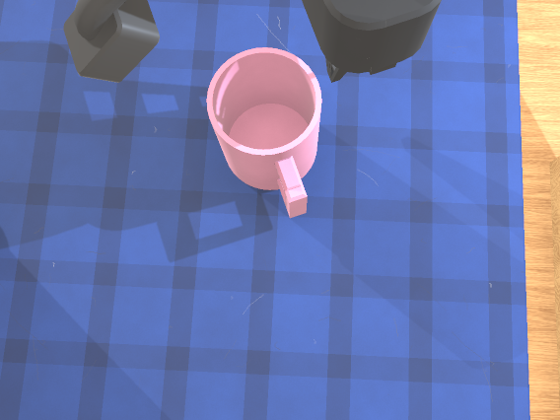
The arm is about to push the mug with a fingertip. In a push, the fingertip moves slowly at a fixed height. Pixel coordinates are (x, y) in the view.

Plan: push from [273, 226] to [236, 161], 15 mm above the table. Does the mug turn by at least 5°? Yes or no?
Yes
